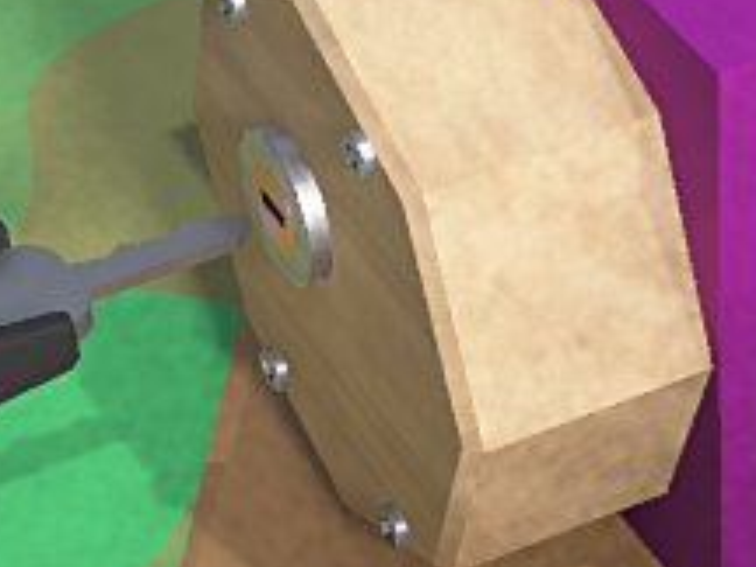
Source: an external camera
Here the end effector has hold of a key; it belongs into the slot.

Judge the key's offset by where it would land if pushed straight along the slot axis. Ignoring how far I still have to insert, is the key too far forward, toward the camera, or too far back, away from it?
It's too far back.
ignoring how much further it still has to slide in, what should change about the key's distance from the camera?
make it closer
